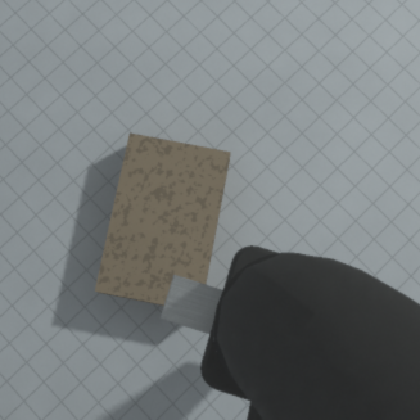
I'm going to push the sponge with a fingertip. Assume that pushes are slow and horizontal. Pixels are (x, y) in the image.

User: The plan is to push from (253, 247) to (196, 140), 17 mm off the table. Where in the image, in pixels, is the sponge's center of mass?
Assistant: (165, 222)

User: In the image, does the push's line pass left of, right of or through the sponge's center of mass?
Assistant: Right of it

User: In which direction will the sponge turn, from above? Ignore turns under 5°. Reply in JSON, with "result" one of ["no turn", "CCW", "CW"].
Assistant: {"result": "CCW"}
